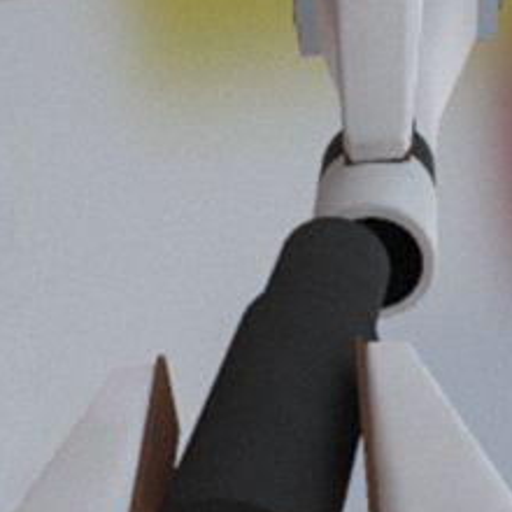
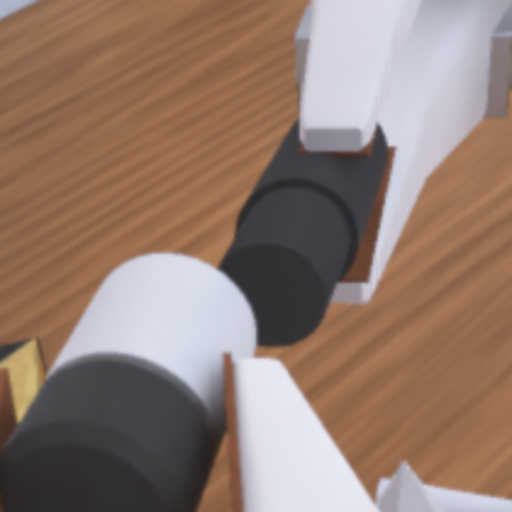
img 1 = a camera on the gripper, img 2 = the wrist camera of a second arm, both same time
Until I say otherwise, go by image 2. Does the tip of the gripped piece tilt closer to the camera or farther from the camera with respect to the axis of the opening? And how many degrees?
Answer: Closer, 5 degrees
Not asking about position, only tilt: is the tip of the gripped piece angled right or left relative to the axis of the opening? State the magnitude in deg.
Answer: Left, 2 degrees
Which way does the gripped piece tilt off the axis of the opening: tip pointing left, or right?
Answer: Left
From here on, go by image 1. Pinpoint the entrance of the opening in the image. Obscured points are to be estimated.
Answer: (371, 264)
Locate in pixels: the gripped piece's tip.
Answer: (334, 264)
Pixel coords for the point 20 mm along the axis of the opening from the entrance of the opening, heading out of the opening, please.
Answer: (365, 351)
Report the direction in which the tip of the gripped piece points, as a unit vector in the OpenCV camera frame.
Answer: [0.21, -0.59, 0.78]
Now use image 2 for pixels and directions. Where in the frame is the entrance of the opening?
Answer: (174, 327)
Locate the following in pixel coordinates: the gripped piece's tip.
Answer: (268, 296)
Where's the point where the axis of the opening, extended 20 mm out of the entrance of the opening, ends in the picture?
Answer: (217, 235)
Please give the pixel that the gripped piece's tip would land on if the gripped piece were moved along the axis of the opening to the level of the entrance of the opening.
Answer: (245, 359)
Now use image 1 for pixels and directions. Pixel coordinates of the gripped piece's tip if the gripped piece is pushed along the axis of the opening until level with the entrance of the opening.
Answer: (340, 215)
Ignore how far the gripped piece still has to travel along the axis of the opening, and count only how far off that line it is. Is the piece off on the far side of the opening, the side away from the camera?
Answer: No
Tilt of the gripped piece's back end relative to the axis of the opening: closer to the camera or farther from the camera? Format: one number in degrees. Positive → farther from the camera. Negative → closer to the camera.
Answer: 1
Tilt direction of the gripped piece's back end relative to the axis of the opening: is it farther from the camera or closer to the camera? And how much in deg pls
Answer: Farther, 1 degree
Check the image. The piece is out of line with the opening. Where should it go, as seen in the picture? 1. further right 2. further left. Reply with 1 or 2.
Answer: 1
